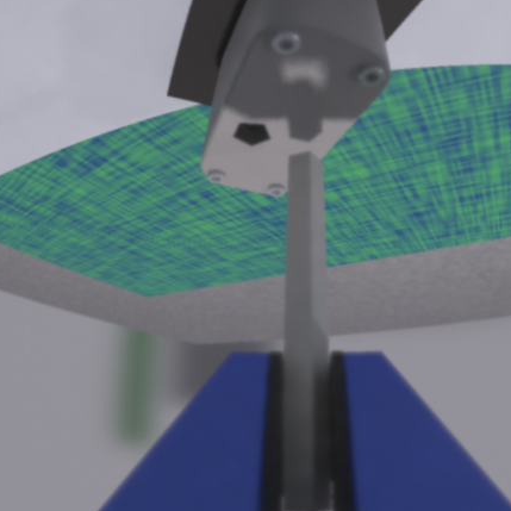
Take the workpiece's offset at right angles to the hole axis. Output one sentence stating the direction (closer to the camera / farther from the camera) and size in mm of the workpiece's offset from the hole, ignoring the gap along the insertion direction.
The workpiece is 1.4 mm closer to the camera.
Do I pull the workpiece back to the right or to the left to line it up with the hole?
left
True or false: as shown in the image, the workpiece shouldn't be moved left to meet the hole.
False
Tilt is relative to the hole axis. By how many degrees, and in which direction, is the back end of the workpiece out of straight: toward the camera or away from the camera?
7°, toward the camera
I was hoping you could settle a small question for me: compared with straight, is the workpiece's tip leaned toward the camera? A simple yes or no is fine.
No
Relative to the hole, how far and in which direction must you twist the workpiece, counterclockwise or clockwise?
Twist it 25° clockwise.
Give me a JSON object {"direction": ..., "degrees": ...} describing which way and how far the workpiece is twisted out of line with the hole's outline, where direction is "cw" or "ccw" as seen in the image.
{"direction": "ccw", "degrees": 25}
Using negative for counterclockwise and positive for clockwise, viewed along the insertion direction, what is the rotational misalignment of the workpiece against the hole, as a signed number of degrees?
-25°
